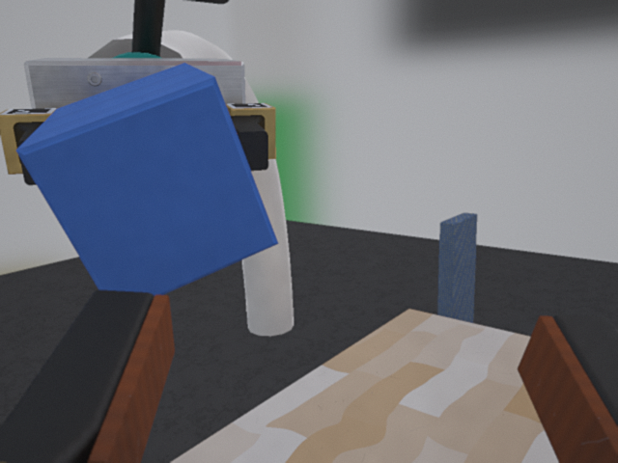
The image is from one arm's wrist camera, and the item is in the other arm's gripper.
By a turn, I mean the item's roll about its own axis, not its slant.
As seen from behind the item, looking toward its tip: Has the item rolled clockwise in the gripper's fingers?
yes
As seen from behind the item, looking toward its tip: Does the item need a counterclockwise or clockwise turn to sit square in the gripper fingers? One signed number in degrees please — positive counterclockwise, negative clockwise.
19
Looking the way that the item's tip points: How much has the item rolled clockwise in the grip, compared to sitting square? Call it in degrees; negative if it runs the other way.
19
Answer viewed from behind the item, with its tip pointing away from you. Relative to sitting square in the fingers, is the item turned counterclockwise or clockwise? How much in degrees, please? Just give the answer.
clockwise, 19 degrees
